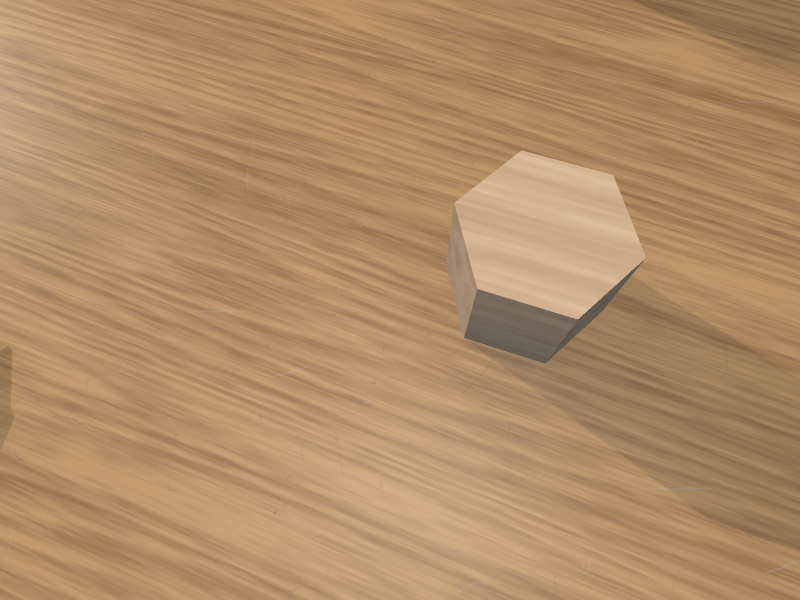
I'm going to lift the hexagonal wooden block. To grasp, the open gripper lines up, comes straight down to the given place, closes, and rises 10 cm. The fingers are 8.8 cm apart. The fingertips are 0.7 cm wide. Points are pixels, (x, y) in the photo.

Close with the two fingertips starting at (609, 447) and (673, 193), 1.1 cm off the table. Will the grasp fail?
Yes.
